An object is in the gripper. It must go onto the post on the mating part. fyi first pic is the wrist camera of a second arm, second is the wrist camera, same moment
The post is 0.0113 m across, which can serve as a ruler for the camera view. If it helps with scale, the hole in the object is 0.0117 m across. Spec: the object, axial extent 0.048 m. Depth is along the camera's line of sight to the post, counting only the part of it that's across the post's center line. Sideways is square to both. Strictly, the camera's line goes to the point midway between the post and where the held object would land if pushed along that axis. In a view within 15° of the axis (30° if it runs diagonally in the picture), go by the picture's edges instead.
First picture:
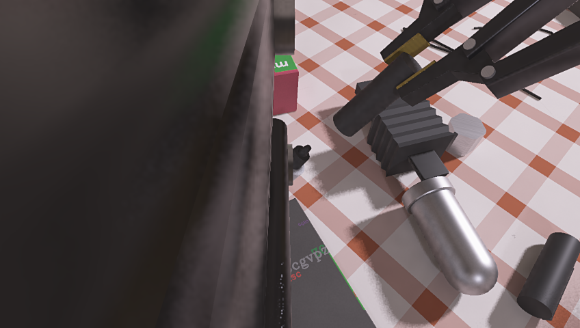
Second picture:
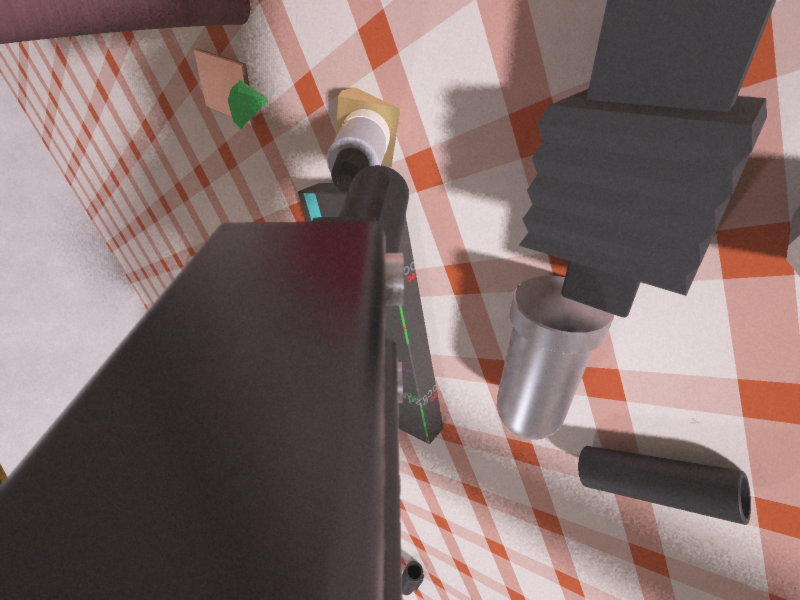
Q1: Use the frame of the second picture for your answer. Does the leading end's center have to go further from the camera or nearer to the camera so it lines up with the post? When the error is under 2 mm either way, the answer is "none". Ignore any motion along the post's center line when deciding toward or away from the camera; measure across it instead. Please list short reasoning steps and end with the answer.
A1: The second picture: leading end at (380, 192), post at (343, 186)
The first picture: leading end at (343, 125), post at (309, 147)
Let g be the gap along the axis, d the offset away from the second picture's camera, and s the offset to the right in the second picture
s ≈ 10.2 mm
In the second picture it looks -2.8 mm out along the axis: 0.52 g + 0.85 d - 0.06 s = -2.8
In the first picture it looks 21.8 mm out along the axis: 0.81 g - 0.52 d + 0.26 s = 21.8
Solving: g = 15.8 mm, d = -12.2 mm
Answer: further

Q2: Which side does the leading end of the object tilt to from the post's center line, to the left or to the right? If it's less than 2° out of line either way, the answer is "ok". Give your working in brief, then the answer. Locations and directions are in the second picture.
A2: Leading end at (380, 192)
10 mm back along its center line: (374, 212)
If it were straight, that would be at (374, 212)
The difference has a component of 0.0 px to the left
At about 4.14 px/mm, that's 0.0 / 4.14 = 0.0 mm
Its rear end leans asin(0.0 / 10) = 0° that way
Answer: ok

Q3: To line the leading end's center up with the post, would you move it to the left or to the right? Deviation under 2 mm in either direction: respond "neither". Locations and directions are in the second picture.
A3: left

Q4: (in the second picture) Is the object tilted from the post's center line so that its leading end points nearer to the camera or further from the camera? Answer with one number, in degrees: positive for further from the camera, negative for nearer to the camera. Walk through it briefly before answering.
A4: If it were straight, the object would be seen about 30° from end-on
It's seen about 30° from end-on
Its rear end leans 30 - 30 = 0°
Answer: 0
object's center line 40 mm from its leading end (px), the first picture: (400, 76)
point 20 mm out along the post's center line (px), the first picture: (333, 125)
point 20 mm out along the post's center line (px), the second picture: (327, 222)
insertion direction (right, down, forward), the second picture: [0.11, -0.68, 0.72]
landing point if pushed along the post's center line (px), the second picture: (388, 165)
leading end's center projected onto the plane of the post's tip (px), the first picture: (324, 141)
